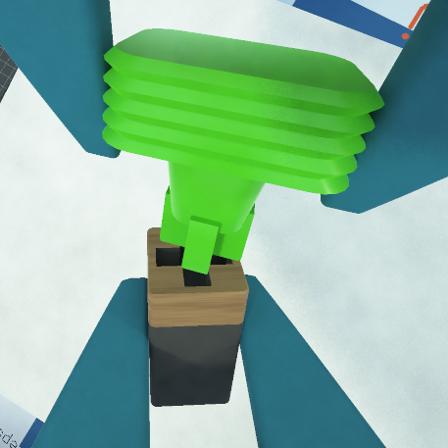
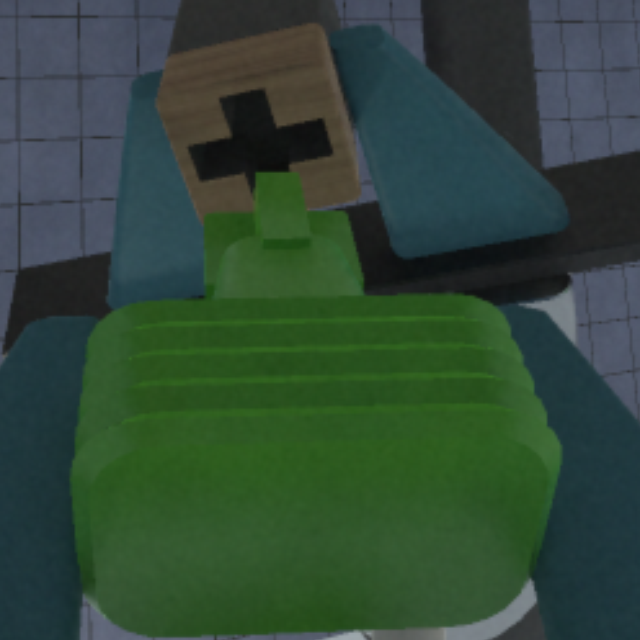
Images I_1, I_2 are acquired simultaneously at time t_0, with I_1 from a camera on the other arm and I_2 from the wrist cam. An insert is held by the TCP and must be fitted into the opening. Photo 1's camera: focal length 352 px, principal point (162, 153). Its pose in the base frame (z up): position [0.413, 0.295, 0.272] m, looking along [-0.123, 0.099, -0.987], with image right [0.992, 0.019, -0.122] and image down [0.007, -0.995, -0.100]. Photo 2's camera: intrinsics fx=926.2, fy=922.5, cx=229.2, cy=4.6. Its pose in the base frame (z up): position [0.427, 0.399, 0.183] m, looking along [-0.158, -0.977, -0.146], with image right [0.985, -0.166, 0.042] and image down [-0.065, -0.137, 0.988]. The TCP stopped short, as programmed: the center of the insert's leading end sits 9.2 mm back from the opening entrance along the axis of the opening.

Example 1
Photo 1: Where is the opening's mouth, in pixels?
(193, 256)
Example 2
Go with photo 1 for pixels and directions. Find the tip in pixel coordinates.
(200, 242)
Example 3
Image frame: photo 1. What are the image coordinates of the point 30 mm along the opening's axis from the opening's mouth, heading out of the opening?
(200, 146)
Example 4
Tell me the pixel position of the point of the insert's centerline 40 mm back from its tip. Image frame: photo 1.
(239, 59)
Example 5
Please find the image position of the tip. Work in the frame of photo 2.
(274, 227)
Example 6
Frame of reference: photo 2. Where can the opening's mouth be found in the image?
(260, 150)
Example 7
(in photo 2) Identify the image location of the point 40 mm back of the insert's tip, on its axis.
(315, 533)
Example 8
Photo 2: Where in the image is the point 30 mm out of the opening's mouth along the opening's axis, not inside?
(251, 323)
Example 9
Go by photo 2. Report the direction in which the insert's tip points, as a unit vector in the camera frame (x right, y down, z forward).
[-0.04, -0.43, 0.90]
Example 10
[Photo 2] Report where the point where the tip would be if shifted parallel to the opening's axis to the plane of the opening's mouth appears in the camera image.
(275, 182)
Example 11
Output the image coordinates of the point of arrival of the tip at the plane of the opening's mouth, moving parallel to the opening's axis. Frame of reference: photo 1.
(198, 273)
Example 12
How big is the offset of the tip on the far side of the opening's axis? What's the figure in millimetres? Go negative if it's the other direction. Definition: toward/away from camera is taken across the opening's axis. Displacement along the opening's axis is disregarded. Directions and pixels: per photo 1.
-5.2
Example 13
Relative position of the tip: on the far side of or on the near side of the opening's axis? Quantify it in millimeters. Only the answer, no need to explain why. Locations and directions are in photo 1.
near side, 5.2 mm
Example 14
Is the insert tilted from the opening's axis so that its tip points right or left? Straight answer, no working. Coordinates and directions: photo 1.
left
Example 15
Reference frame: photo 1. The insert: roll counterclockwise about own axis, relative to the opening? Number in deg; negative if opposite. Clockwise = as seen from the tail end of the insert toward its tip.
-16.9
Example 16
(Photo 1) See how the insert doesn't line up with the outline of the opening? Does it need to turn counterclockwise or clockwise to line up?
counterclockwise
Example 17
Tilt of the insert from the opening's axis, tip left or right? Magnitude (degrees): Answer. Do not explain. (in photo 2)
left, 5.8 degrees
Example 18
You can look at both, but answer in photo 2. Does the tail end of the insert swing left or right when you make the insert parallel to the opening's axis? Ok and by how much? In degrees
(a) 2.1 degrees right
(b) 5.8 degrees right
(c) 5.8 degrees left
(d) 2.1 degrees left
c
